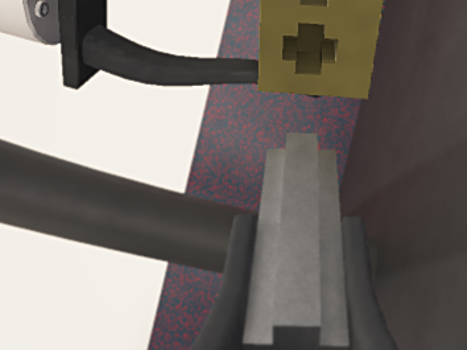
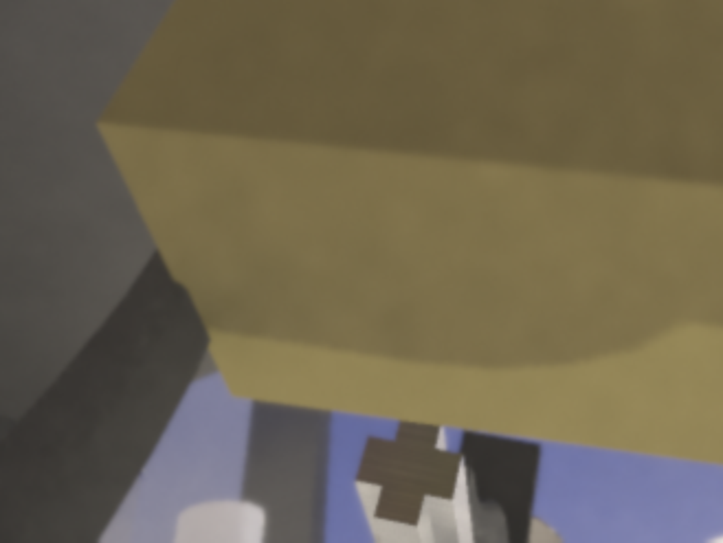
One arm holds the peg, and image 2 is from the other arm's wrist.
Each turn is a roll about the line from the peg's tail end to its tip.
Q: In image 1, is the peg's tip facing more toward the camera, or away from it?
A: Away
